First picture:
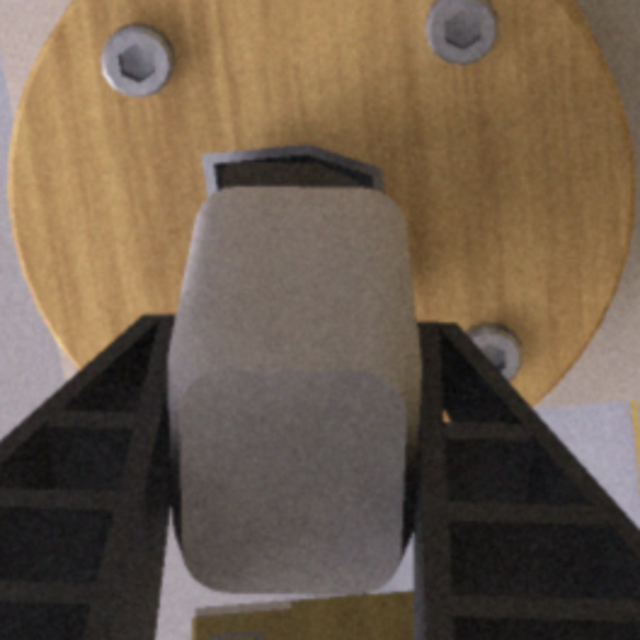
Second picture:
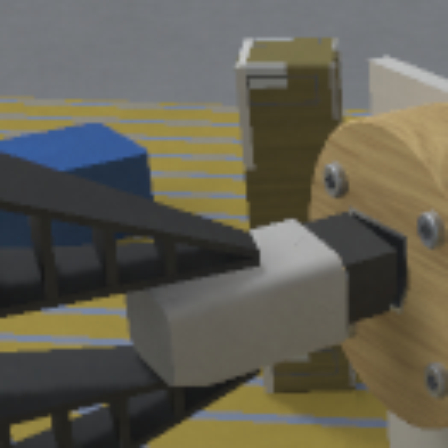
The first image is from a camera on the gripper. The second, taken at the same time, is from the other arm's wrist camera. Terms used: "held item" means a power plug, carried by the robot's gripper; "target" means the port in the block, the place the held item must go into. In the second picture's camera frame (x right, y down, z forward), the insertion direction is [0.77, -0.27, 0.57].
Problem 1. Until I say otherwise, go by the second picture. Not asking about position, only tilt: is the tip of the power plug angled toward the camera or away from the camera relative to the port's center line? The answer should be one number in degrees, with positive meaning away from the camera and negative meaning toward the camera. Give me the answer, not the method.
-1

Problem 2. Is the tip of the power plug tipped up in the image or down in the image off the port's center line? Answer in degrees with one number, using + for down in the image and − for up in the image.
-1

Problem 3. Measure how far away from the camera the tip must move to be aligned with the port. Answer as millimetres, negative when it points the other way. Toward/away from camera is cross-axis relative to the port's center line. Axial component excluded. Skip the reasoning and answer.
0.0

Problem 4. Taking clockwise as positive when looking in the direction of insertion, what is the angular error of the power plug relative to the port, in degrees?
7°

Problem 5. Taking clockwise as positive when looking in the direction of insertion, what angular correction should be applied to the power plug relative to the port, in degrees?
-7°
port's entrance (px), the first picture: (302, 245)
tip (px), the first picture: (301, 250)
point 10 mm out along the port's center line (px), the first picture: (297, 286)
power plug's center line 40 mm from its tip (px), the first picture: (293, 456)
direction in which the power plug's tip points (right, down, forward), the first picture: [0.00, -0.42, 0.91]
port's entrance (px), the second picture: (379, 262)
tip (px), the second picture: (372, 264)
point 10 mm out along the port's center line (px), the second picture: (332, 274)
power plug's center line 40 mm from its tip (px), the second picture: (171, 323)
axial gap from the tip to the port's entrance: 1.4 mm
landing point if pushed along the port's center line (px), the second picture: (379, 262)
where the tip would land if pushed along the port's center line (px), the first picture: (302, 245)
